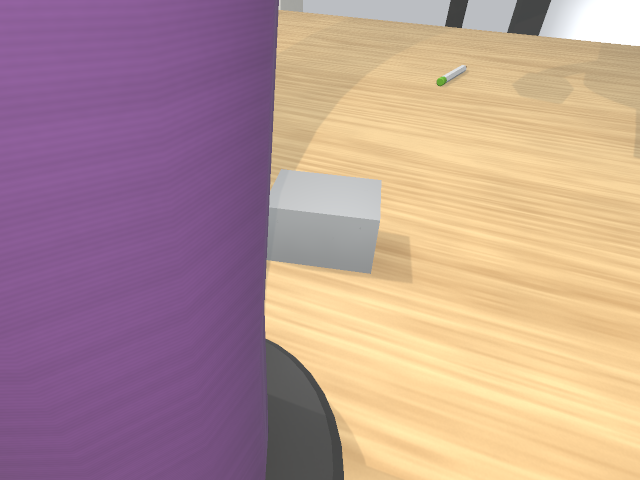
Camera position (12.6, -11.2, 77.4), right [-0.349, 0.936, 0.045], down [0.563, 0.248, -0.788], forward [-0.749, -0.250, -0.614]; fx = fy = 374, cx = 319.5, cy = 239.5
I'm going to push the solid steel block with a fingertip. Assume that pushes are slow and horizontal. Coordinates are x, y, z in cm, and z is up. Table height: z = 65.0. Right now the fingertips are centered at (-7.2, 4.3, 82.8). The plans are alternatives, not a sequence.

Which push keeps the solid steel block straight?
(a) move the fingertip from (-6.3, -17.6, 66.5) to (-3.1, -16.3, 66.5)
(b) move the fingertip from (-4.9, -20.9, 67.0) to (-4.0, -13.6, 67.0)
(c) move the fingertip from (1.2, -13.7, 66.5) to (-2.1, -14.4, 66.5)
(a)

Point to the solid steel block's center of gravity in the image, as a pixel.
(324, 219)

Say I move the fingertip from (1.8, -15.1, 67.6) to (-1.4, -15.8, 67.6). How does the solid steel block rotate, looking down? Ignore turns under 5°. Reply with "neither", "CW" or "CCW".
neither
